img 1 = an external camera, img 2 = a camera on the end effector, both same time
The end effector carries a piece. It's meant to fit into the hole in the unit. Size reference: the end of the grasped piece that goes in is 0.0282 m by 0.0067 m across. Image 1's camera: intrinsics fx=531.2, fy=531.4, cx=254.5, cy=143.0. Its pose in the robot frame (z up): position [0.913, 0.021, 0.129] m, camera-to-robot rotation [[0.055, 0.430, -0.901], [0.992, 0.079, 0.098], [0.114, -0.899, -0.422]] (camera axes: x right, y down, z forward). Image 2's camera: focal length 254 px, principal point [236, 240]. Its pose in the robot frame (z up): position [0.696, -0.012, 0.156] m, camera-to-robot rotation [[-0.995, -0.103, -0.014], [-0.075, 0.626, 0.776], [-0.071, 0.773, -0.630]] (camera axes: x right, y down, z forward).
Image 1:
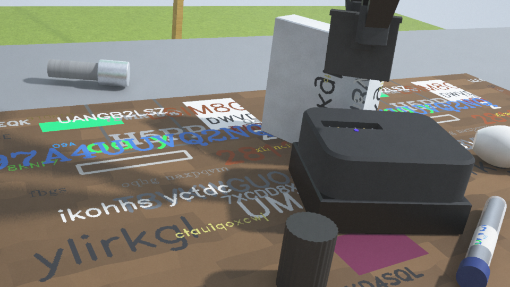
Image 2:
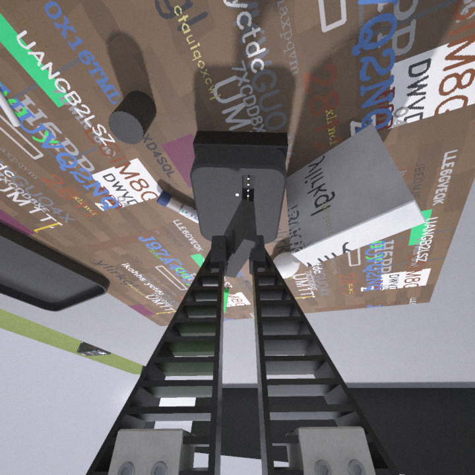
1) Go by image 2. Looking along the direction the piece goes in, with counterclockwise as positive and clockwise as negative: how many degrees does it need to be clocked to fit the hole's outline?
22°

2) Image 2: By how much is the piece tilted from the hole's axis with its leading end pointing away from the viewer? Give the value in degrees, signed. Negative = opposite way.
1

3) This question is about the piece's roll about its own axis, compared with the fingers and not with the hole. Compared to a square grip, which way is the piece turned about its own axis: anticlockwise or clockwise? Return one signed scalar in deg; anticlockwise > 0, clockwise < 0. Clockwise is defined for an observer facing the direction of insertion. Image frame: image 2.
-22

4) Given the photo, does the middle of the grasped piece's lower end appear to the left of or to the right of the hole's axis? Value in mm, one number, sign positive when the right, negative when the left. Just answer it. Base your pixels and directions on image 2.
-4

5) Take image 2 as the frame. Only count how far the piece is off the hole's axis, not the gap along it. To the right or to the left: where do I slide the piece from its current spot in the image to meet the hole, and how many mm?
To the right, 4 mm

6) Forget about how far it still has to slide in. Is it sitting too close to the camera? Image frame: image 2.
Yes

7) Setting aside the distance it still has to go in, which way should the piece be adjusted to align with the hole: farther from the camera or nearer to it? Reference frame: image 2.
Farther

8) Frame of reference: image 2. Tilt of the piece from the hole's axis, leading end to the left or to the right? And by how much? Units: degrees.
left, 5 degrees
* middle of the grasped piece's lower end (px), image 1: [356, 76]
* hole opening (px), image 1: [351, 125]
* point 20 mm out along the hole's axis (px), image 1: [360, 84]
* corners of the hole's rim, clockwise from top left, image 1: [320, 120], [378, 123], [383, 129], [324, 126]
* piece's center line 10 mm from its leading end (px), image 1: [359, 53]
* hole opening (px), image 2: [247, 194]
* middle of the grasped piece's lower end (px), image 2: [238, 219]
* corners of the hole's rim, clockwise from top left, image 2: [242, 174], [255, 175], [253, 212], [241, 211]
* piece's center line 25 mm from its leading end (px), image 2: [238, 257]
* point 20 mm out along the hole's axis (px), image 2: [246, 218]
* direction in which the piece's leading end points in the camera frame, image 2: [-0.01, -0.76, 0.65]
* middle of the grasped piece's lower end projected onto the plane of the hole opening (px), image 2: [241, 188]
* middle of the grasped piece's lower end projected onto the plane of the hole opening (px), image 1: [345, 128]

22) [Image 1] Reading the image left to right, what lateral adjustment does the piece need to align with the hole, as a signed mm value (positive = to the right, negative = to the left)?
+2 mm

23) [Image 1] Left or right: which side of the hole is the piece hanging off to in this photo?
left

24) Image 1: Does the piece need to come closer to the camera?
No.

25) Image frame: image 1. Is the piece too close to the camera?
Yes.
